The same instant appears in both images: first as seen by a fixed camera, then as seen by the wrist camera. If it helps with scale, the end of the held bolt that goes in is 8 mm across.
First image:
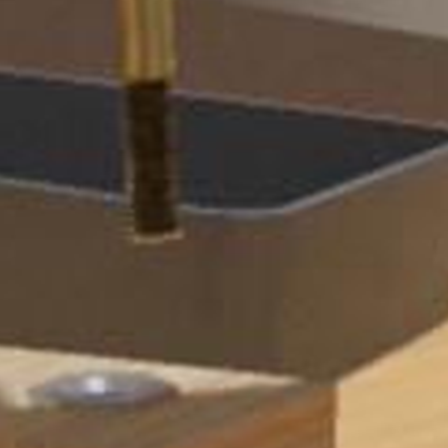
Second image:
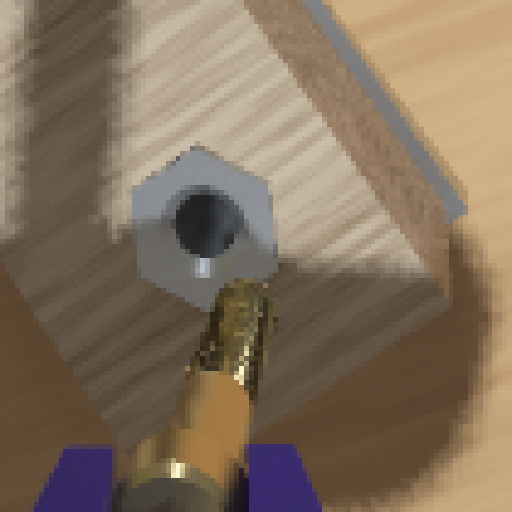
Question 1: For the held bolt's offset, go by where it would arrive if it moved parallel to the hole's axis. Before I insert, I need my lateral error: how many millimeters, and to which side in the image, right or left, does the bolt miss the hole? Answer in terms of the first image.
7.8 mm, right
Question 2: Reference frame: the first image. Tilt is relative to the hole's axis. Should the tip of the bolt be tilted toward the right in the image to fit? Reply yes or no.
no
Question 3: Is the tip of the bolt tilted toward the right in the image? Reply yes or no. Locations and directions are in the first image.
yes
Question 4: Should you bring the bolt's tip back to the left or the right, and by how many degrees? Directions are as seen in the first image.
The left, 2°
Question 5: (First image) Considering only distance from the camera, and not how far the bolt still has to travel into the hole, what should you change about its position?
Move it closer to the camera
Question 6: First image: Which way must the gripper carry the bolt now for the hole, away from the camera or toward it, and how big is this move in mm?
Toward the camera, 3.1 mm.
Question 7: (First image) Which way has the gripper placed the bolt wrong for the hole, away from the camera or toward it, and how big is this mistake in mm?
Away from the camera, 3.1 mm.
